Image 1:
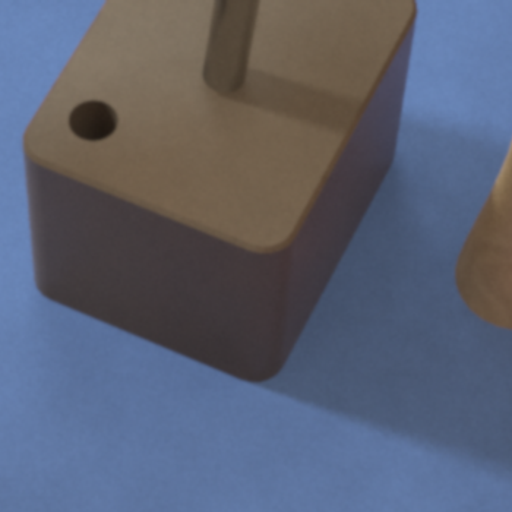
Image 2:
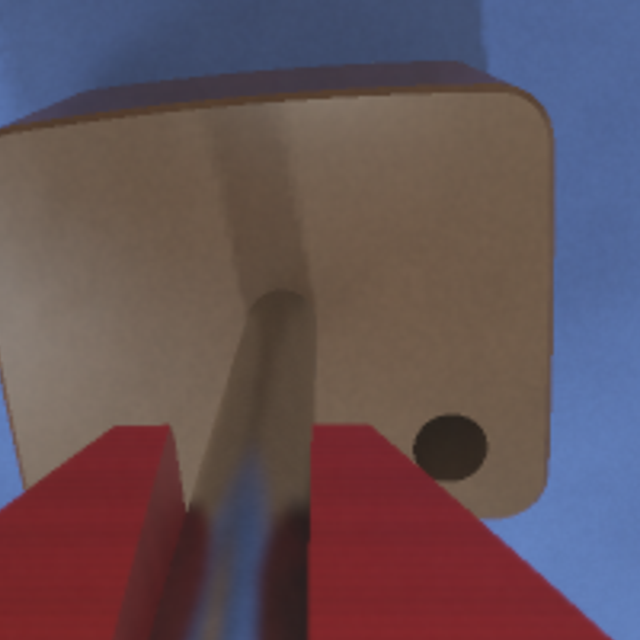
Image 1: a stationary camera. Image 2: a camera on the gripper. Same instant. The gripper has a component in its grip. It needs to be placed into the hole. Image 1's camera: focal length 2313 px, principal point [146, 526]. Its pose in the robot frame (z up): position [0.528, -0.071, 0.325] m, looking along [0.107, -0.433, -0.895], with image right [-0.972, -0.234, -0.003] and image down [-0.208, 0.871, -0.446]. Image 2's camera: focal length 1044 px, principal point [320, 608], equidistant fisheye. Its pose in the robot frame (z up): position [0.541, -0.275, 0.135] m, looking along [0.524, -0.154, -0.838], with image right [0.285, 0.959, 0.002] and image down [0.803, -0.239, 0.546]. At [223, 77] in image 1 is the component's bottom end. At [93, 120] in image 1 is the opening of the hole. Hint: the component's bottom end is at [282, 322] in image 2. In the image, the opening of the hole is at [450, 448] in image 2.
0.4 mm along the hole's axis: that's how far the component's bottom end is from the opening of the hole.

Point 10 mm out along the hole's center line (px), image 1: [91, 79]
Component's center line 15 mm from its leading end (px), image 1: [234, 17]
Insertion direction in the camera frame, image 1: [0.00, 0.45, 0.89]
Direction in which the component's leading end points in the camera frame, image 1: [-0.07, 0.41, 0.91]
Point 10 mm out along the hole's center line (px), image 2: [462, 493]
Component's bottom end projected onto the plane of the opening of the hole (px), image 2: [282, 321]
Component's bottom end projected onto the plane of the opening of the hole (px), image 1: [223, 78]
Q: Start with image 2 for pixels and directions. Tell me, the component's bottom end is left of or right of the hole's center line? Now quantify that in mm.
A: Left, 14.8 mm
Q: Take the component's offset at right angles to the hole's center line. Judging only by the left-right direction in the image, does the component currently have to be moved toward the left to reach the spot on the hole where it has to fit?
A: No
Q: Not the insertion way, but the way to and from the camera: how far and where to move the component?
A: 15.4 mm farther from the camera
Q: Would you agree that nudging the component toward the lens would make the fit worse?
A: Yes
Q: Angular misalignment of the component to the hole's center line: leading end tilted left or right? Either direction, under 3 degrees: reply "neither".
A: neither
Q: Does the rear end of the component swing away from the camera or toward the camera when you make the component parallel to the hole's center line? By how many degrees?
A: Away, 5 degrees
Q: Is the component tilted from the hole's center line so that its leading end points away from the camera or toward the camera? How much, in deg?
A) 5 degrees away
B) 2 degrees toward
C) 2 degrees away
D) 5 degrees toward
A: A
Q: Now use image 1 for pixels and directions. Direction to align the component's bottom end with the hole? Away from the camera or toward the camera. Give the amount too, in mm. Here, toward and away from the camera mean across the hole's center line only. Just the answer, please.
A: Toward, 7.9 mm
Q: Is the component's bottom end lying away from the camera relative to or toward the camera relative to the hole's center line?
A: Away
